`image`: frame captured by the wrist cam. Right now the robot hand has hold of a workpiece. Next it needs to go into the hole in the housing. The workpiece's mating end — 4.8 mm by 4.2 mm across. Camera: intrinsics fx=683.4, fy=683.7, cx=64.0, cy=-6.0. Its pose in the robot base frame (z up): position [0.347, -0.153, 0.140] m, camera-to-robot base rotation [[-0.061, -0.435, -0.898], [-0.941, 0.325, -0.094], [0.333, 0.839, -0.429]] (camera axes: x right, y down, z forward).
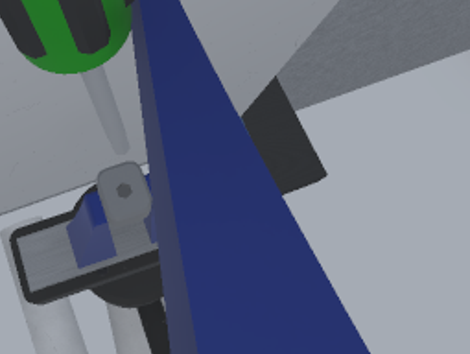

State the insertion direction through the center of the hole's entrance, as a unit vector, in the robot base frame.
[-1.00, 0.00, 0.01]

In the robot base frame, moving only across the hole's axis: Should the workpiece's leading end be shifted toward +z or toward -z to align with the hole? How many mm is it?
0.0 mm

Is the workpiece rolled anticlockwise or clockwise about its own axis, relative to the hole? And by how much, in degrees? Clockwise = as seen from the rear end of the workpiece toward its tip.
Unclear from this view: somewhere between 7° clockwise and 24° anticlockwise. I'd look again from closer, or from another side.

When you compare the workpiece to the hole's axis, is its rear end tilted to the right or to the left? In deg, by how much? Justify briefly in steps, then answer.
Tip at [121, 147]
50 mm back along its center line: [88, 61]
If it were straight, that would be at [123, 84]
The difference has a component of 34.5 px to the left
At about 5.15 px/mm, that's 34.5 / 5.15 = 6.7 mm
Its rear end leans asin(6.7 / 50) = 8° that way, so its tip points to the right
Answer: left, 8°

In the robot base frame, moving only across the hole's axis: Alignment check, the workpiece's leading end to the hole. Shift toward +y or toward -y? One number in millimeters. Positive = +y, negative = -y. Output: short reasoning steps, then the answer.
Move to the right ≈ 1.5 mm, along [0.01, -0.94, 0.33]
Move toward the bottom of the picture ≈ -0.5 mm, along [0.01, 0.33, 0.94]
y: 1.5 × -0.94 + -0.5 × 0.33 = -1.6 mm
Answer: -1.6

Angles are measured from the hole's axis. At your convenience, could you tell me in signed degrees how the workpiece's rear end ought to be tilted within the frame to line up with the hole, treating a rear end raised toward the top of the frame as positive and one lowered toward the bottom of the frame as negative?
-6°

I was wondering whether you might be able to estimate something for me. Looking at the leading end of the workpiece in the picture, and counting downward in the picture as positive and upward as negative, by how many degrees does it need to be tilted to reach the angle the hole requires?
-6°
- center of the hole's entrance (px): [124, 190]
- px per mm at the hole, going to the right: 2.9
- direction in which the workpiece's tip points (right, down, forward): [0.20, 0.52, 0.83]
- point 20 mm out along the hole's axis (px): [124, 178]
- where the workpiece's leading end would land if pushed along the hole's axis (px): [119, 192]
